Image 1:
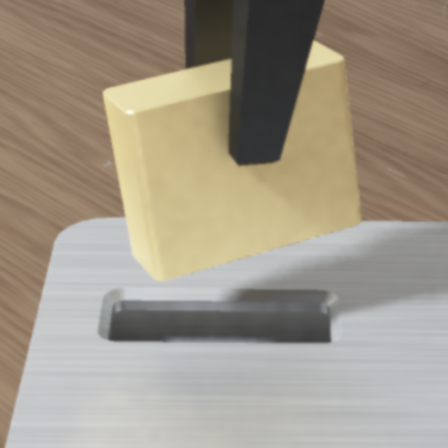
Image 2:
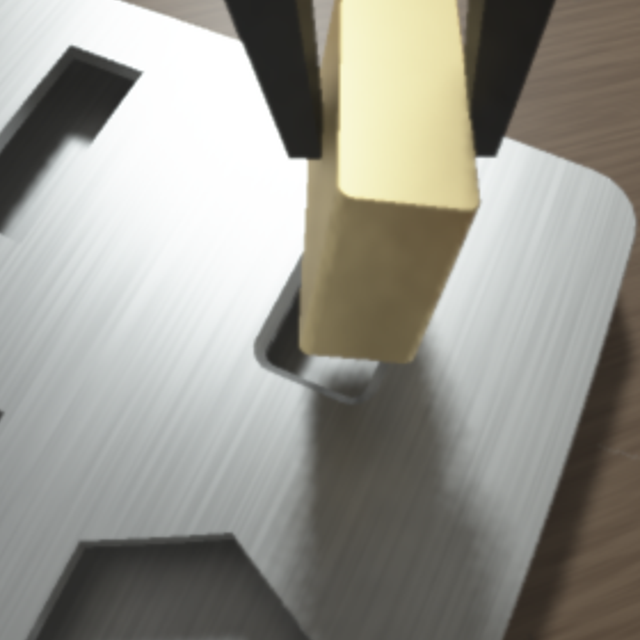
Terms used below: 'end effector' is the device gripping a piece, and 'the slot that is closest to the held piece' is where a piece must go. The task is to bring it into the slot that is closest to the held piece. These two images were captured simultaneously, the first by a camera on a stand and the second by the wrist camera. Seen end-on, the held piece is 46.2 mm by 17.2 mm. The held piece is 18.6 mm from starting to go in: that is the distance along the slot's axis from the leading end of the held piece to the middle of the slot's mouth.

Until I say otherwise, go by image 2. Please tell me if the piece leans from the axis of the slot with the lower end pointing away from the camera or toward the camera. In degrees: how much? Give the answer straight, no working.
Toward, 6.6°

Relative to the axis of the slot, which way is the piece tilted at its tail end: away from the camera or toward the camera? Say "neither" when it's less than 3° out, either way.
Away

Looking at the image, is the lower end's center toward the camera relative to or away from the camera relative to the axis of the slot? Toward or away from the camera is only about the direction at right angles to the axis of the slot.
Toward

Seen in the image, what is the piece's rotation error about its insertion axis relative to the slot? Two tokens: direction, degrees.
anticlockwise 22.4

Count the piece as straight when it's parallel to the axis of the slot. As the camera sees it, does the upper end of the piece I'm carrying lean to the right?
Yes

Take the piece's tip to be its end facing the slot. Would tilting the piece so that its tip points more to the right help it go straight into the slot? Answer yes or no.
yes

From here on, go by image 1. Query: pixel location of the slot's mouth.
[221, 314]

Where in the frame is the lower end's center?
[248, 238]

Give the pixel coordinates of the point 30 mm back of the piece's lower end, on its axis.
[228, 102]

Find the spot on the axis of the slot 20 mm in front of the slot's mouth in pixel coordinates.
[220, 232]

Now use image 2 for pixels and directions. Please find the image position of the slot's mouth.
[364, 265]

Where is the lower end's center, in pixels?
[357, 234]

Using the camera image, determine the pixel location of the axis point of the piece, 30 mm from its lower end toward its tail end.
[395, 100]

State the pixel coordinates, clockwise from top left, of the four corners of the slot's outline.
[367, 151], [457, 184], [360, 397], [259, 355]

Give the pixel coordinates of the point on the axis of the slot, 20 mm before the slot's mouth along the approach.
[372, 203]

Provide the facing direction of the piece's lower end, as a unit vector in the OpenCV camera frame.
[-0.18, 0.65, 0.74]

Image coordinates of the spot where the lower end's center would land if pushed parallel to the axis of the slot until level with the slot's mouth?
[351, 290]

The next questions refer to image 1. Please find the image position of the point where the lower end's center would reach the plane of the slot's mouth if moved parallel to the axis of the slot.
[247, 315]
